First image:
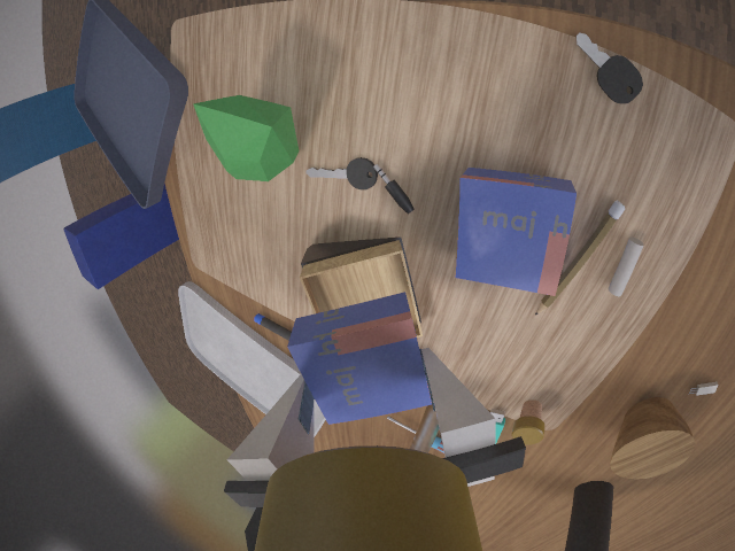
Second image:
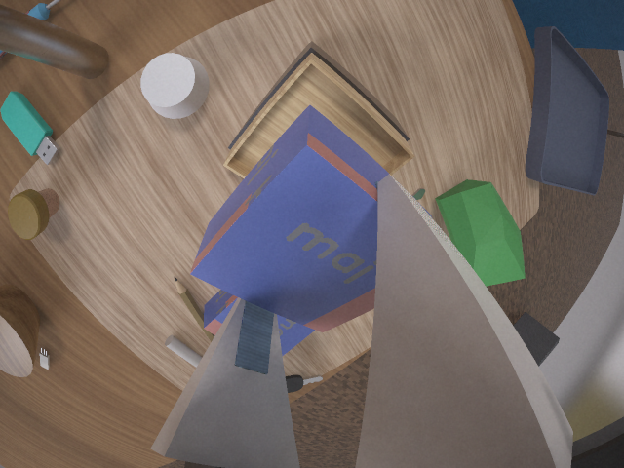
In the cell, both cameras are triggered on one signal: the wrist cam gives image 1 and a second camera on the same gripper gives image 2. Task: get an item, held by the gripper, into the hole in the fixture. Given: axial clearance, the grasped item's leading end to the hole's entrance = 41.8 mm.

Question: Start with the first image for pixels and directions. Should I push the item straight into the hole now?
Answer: Yes. It's lined up and straight, so guide it straight in.
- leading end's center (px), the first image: [364, 349]
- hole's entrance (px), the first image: [364, 308]
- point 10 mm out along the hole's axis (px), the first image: [364, 317]
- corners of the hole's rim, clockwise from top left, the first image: [302, 278], [400, 253], [420, 335], [333, 354]
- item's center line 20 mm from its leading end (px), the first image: [364, 374]
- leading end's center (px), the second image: [318, 217]
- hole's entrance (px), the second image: [318, 158]
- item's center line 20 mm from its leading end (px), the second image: [318, 263]
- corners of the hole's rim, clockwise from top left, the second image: [311, 63], [410, 156], [322, 227], [226, 164]
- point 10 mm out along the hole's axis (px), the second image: [318, 169]
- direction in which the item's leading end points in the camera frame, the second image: [0.03, -0.70, 0.71]
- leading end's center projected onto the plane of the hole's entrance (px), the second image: [318, 157]
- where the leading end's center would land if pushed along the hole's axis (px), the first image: [363, 309]
